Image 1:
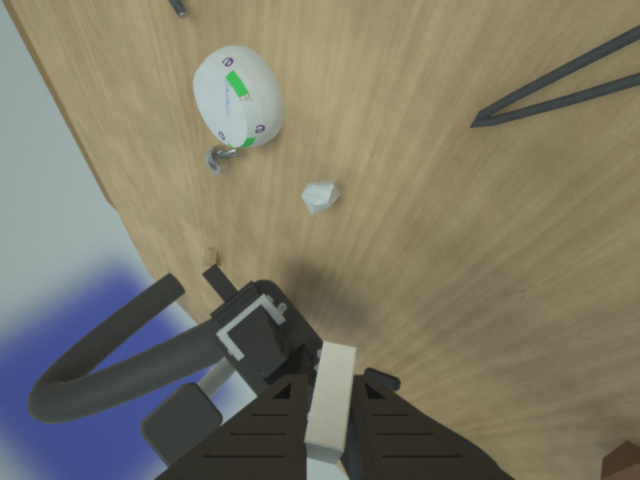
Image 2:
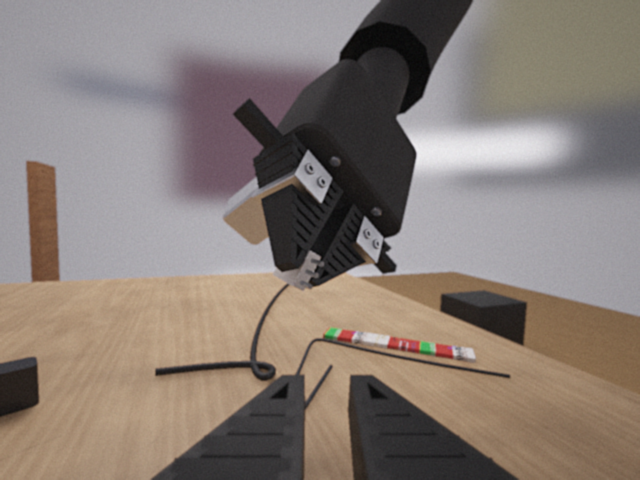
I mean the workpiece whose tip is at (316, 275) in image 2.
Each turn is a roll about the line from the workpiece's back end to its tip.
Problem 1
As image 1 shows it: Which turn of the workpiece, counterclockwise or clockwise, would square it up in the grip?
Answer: Counterclockwise
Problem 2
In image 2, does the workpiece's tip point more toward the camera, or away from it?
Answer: Toward
